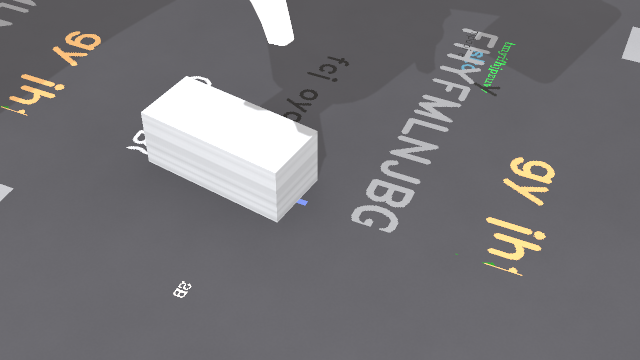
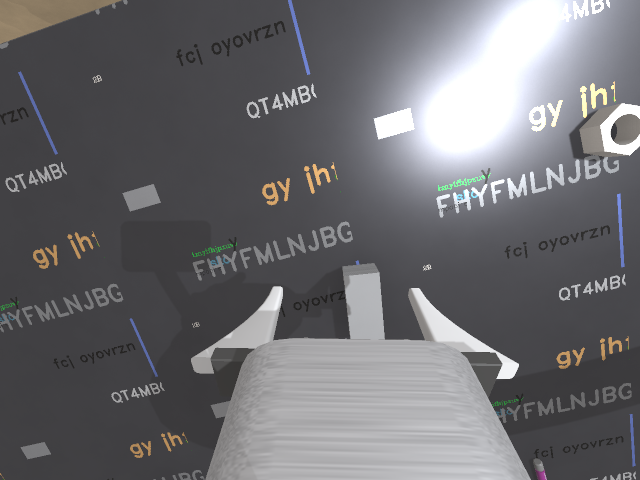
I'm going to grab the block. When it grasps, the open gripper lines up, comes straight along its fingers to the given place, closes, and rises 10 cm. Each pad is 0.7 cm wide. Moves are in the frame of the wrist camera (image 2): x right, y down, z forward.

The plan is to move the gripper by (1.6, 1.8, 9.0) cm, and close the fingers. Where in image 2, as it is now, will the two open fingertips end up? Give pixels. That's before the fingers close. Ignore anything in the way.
(315, 292) and (394, 293)

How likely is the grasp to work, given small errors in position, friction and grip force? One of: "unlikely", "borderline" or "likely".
likely

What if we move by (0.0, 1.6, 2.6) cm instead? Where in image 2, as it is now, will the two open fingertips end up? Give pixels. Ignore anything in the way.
(288, 308) and (395, 310)

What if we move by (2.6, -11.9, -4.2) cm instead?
(334, 11) and (508, 8)
